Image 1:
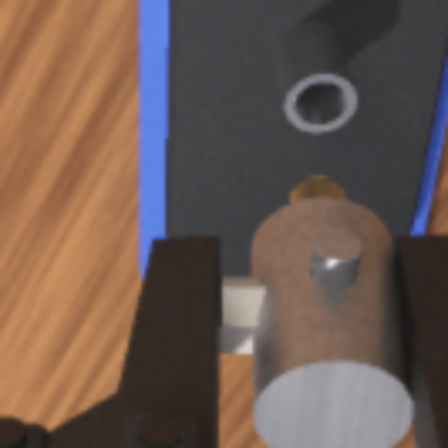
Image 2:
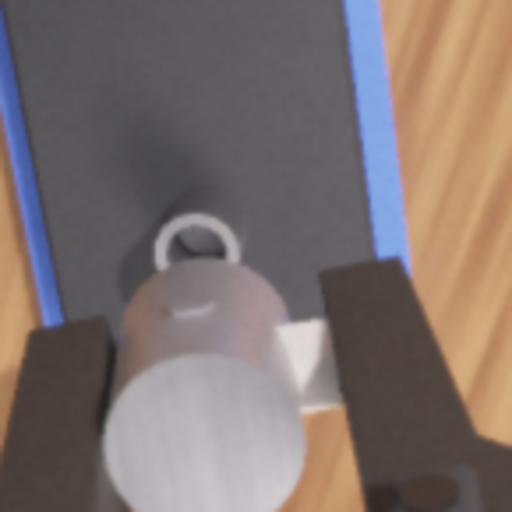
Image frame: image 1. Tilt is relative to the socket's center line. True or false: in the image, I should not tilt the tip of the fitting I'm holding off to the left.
False
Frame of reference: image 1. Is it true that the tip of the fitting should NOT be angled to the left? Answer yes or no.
no
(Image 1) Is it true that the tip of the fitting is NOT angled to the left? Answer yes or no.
yes
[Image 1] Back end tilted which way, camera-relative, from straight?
Toward the camera.
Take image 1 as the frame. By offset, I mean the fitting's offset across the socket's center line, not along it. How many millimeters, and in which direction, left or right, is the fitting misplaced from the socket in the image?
3.1 mm, left
